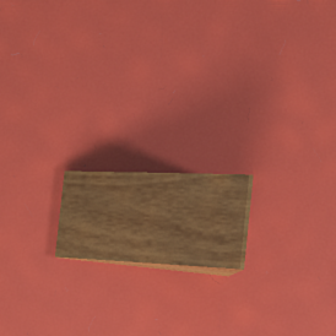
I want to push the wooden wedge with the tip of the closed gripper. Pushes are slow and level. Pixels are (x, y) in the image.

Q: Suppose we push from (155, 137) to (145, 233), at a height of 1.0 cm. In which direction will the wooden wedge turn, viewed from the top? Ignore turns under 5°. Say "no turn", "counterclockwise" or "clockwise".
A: counterclockwise

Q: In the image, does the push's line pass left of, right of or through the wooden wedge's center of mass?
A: Left of it

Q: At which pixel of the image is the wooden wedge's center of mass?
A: (174, 222)
